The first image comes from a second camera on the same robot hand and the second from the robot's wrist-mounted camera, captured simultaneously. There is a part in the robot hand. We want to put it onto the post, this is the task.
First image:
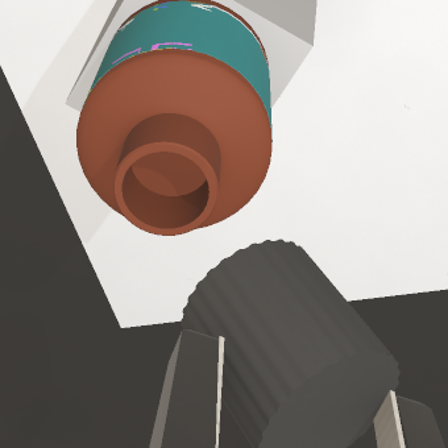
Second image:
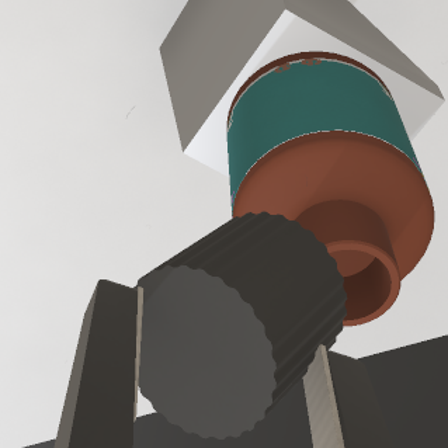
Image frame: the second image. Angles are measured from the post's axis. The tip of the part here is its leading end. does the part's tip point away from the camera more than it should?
yes

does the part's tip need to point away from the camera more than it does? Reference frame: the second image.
no

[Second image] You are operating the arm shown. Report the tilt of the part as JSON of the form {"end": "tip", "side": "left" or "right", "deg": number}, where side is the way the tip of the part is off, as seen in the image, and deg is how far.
{"end": "tip", "side": "right", "deg": 27}

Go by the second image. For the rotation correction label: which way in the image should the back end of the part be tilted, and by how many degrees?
Right, 27°

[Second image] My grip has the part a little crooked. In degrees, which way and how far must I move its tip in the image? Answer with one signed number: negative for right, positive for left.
27°

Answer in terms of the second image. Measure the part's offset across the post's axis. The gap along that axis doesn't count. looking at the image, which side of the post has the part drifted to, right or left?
left

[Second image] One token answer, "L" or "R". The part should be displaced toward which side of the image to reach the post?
R

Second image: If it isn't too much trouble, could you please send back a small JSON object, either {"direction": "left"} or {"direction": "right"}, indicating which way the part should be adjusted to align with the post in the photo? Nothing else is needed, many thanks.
{"direction": "right"}

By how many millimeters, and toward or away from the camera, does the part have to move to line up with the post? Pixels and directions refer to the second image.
15.2 mm away from the camera.

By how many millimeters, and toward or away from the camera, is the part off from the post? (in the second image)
15.2 mm toward the camera.

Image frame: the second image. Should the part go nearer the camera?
No
